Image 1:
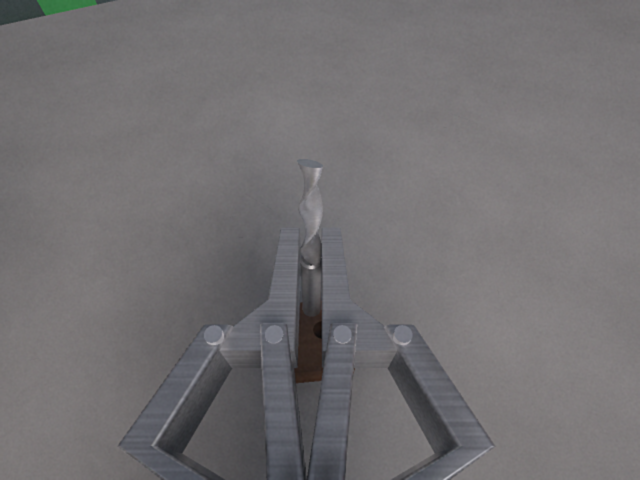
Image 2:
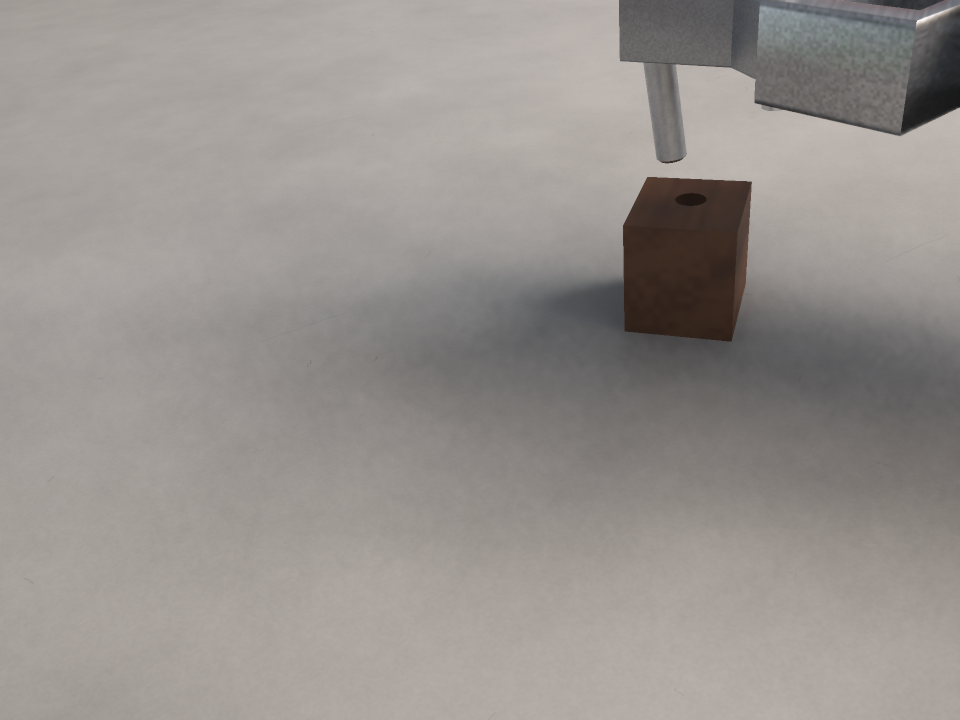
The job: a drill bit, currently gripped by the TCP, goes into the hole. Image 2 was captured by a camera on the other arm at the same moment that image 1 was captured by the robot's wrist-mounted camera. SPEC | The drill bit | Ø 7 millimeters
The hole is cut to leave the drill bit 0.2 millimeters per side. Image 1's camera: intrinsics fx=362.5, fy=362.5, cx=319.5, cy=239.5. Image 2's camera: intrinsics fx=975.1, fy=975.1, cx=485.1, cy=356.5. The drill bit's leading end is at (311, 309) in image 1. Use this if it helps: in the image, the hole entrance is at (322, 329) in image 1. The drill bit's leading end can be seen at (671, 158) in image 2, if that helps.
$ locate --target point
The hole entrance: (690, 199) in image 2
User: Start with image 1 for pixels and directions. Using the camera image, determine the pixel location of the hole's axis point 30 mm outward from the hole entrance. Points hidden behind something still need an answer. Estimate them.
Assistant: (322, 297)

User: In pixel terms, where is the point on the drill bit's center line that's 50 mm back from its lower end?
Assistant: (310, 214)

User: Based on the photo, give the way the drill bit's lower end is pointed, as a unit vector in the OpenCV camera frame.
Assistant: [-0.01, 0.68, 0.73]

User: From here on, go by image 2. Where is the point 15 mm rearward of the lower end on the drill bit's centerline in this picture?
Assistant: (663, 95)

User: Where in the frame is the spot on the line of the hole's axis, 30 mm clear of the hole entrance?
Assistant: (693, 75)

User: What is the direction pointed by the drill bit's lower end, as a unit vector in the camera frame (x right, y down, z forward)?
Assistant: [0.21, 0.86, 0.47]

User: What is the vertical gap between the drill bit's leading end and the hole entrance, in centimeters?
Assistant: 1.16 cm

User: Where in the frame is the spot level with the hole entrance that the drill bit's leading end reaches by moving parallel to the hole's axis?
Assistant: (671, 204)

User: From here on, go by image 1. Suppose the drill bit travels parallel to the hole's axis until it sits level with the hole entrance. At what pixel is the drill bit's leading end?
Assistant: (312, 321)

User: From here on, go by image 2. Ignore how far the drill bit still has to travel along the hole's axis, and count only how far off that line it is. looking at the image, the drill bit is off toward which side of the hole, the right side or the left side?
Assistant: the left side

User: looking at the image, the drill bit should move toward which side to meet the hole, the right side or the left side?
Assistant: the right side

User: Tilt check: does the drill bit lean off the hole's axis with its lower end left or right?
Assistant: right

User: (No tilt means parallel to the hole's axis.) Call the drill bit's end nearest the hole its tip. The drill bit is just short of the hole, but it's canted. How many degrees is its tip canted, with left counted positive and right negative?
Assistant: -8°

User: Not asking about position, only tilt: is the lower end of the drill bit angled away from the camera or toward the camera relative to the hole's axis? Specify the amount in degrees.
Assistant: toward, 3°

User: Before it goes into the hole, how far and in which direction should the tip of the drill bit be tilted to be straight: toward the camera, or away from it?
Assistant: 3° away from the camera

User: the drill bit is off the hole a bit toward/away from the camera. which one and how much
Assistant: toward, 3.1 mm
